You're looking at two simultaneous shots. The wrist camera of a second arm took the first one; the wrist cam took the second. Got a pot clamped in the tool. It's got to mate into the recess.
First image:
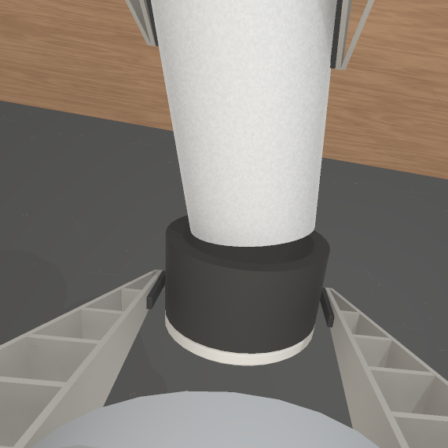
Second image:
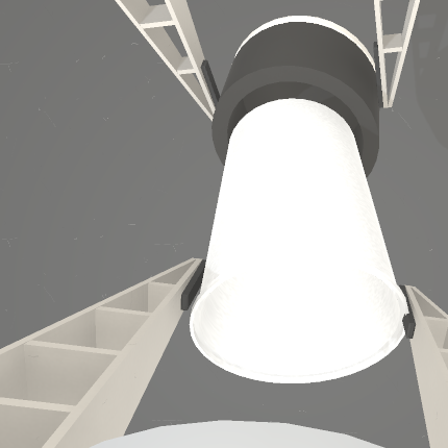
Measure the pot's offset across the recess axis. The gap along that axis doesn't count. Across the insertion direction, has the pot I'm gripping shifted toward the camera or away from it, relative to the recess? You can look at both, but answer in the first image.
It has shifted away from the camera.

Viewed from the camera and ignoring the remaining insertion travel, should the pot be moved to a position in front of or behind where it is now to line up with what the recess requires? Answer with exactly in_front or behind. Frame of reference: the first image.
in_front

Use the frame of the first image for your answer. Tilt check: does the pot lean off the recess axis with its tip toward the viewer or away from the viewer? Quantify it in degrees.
Toward, 2 degrees

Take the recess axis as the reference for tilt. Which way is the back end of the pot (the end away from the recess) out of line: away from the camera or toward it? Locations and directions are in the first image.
Away from the camera

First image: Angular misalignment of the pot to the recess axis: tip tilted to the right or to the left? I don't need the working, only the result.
Right
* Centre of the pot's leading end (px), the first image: (252, 225)
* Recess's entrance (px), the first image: (249, 236)
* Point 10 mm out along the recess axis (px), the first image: (251, 213)
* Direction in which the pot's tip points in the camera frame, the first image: [0.02, 0.91, 0.42]
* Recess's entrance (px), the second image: (295, 143)
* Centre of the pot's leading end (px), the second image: (293, 154)
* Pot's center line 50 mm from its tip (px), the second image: (297, 242)
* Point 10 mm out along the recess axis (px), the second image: (292, 158)
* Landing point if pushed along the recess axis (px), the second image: (294, 149)
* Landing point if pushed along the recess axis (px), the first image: (251, 234)

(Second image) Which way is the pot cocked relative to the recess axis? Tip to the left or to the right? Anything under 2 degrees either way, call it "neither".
Left

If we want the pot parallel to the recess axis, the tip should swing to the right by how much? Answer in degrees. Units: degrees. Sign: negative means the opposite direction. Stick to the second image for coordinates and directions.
8
